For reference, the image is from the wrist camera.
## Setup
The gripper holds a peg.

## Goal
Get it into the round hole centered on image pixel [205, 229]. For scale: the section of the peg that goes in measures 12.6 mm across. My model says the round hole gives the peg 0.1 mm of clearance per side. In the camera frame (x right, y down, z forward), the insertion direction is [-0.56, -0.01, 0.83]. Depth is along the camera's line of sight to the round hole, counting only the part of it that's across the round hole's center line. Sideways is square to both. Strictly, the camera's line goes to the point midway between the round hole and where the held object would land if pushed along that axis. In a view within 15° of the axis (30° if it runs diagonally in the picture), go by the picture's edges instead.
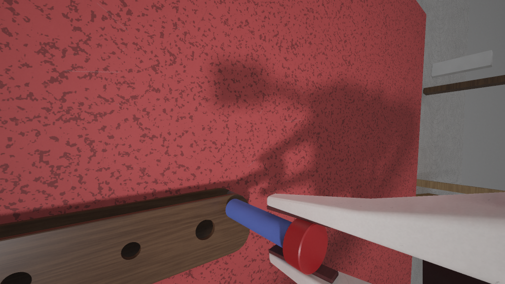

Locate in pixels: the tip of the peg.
(233, 208)
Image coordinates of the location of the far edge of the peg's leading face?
(239, 212)
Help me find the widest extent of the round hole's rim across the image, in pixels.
22 px
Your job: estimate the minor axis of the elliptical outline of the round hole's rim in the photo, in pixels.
17 px
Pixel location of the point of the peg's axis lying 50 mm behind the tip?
(292, 237)
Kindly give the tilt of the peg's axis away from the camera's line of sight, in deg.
39°
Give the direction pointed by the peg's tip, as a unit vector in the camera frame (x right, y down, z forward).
[-0.63, -0.02, 0.77]
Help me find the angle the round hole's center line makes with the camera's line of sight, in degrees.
31°
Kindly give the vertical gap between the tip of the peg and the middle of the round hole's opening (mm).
4.1 mm
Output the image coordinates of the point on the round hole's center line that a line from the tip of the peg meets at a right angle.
(207, 232)
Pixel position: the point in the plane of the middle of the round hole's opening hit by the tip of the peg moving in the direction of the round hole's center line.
(230, 206)
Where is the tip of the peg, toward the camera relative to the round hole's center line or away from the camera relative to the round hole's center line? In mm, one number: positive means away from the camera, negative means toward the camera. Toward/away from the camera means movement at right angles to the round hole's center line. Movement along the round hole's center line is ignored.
5.4
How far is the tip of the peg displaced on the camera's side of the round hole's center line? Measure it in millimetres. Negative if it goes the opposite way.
-5.4
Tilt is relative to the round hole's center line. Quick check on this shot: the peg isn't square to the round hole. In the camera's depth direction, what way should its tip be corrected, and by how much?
Away from the camera, 4°
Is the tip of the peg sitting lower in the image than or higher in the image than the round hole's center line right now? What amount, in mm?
Higher, 20.7 mm
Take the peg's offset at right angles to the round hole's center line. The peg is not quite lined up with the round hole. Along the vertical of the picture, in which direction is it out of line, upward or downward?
Upward
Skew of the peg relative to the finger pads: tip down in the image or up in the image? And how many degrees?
Up, 1°
